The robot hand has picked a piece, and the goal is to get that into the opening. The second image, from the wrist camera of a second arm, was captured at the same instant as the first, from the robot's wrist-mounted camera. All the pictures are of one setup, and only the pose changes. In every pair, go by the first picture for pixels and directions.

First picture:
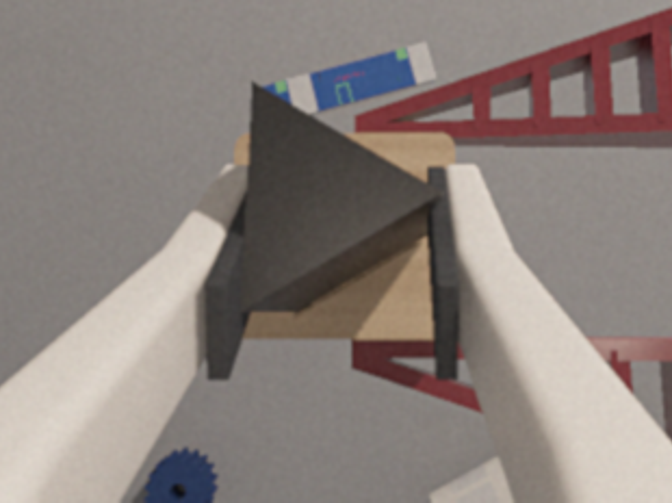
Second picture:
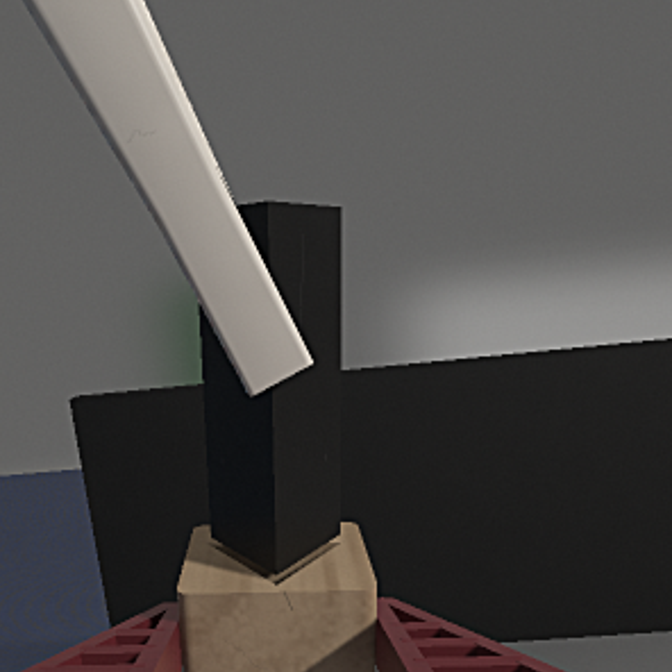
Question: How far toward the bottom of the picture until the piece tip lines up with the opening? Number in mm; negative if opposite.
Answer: 0.0
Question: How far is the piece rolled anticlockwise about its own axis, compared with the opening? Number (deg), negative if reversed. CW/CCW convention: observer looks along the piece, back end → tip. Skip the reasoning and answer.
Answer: 0.0
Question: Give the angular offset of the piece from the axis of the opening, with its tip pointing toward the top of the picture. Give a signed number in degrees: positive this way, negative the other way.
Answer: 0.0
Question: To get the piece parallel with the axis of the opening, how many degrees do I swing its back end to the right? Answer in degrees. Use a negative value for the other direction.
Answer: 0.0
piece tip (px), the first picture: (342,232)
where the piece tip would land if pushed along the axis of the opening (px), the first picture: (342,233)
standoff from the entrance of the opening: 1.2 mm

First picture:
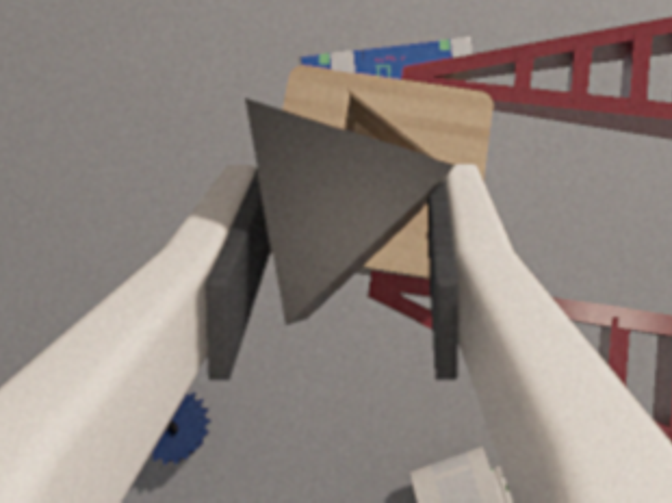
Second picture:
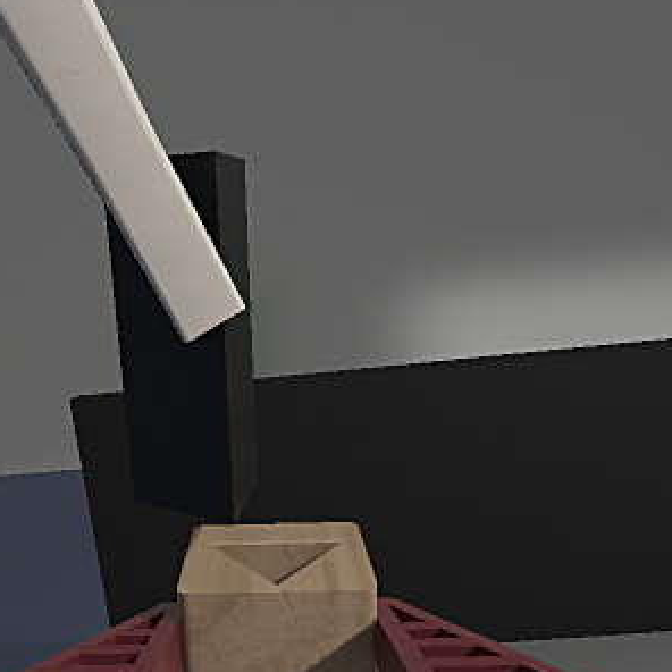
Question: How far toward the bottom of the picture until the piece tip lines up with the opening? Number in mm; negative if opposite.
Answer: -11.6
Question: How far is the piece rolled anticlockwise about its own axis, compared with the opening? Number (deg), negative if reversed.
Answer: 21.5
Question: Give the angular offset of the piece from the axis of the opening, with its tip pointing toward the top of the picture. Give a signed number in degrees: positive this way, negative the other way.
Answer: 0.8
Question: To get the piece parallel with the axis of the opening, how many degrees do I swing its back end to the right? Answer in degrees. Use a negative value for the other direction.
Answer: -2.9
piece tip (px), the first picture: (336,231)
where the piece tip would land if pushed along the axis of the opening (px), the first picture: (339,235)
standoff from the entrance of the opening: 9.1 mm

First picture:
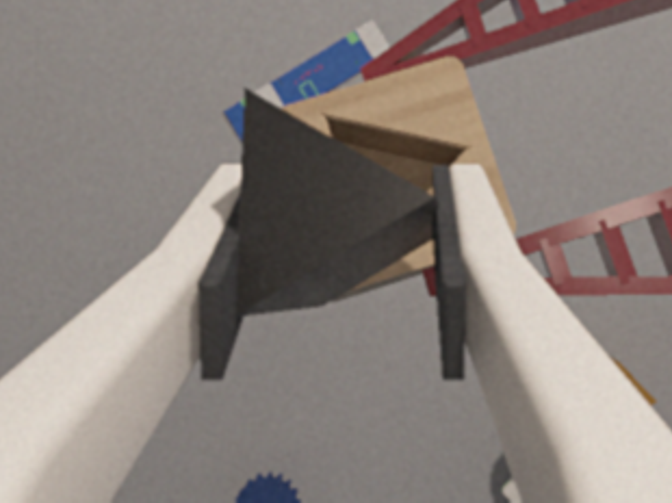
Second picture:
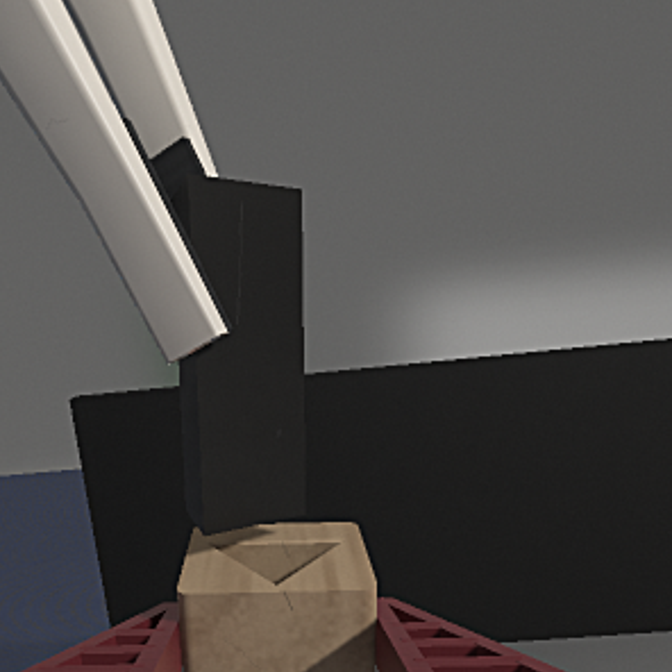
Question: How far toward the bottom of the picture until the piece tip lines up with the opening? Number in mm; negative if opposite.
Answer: -9.6
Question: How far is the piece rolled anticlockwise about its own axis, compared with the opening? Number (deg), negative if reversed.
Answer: -17.2
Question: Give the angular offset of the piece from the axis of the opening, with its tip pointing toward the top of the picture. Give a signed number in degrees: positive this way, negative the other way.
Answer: 1.4
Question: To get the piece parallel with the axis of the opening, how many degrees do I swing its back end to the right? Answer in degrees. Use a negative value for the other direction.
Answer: 5.0
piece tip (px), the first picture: (367,227)
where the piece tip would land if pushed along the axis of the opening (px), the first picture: (368,229)
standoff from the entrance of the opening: 5.2 mm

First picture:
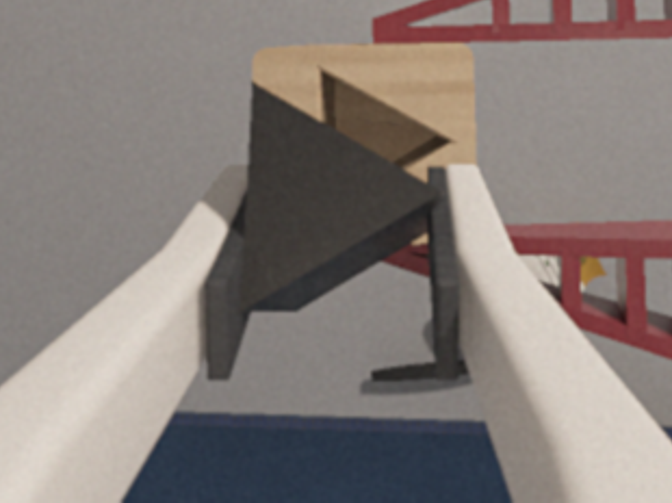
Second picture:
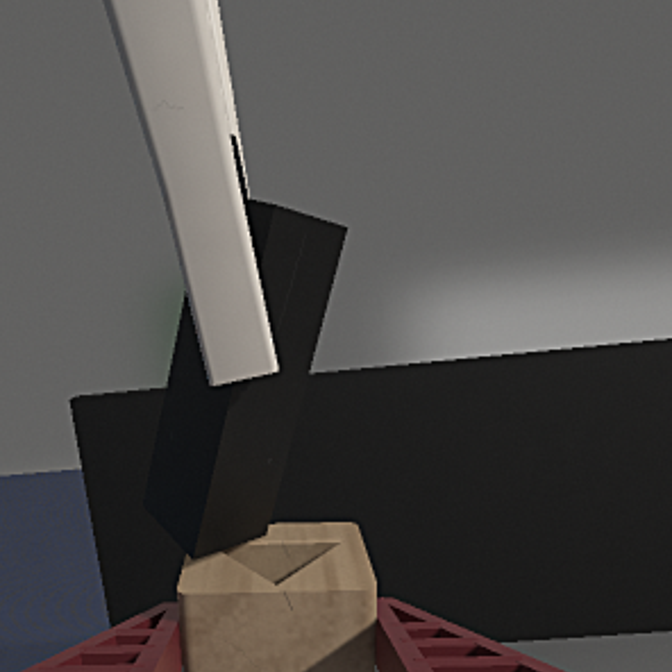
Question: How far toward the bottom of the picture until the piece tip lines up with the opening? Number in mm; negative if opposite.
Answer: -14.3
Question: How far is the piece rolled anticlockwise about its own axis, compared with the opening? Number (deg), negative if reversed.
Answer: -1.2
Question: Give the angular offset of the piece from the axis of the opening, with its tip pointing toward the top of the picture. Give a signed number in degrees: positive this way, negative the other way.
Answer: -15.5
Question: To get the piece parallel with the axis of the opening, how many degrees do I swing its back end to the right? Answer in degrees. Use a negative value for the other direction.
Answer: -1.5
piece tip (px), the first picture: (342,232)
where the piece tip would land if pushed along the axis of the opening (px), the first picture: (344,228)
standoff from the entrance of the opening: 3.3 mm
